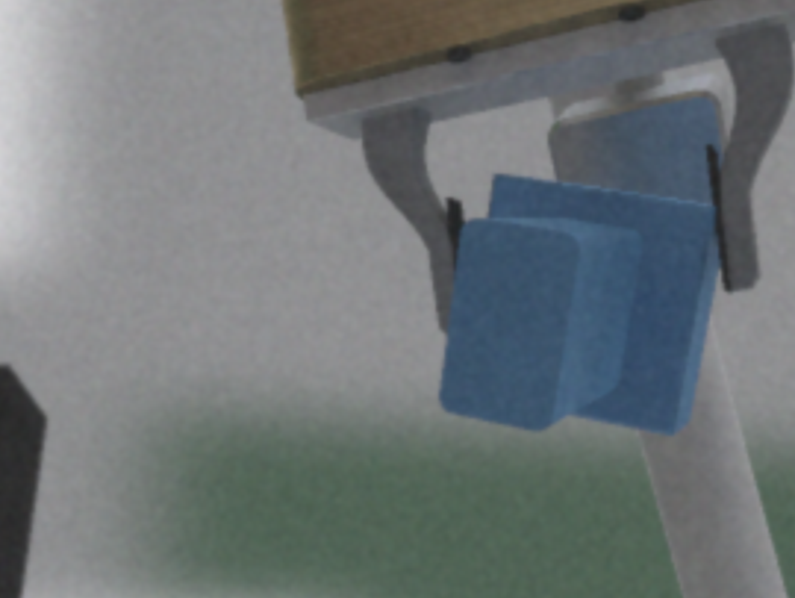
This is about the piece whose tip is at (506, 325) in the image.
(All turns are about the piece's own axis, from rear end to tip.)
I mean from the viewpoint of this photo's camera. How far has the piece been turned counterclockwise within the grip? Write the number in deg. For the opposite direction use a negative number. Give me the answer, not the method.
-19
